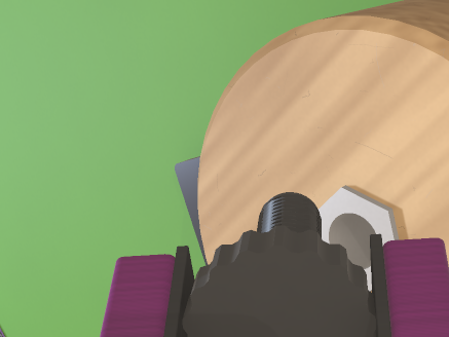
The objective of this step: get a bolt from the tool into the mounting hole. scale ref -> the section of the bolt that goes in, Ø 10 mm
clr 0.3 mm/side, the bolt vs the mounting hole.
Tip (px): [290, 220]
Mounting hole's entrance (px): [353, 241]
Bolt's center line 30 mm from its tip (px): [283, 299]
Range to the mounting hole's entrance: 18.5 cm
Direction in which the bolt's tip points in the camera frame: [0.02, -0.40, 0.92]
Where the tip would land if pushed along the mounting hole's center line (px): [362, 187]
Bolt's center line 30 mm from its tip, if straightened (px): [159, 281]
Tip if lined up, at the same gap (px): [282, 279]

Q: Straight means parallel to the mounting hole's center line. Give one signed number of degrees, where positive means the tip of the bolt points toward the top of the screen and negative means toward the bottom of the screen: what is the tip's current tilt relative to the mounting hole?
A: 19

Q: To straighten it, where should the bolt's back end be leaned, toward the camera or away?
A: It should be leaned away from the camera.

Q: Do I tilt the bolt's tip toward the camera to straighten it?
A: Yes.

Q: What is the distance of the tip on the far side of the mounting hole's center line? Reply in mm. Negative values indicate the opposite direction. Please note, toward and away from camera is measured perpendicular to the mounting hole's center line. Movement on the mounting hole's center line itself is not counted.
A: -7

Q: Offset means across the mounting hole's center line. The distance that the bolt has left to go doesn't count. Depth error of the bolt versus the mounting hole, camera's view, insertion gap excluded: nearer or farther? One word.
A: nearer
